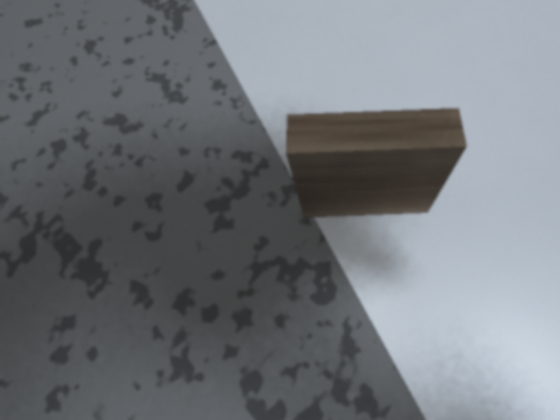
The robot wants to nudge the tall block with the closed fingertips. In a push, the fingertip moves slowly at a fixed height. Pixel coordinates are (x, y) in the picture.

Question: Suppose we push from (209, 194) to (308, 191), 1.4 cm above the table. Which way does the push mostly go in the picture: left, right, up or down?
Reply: right

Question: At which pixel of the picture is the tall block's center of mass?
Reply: (368, 171)

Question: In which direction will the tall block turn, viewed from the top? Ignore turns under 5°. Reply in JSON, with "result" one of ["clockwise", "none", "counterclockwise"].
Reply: {"result": "none"}
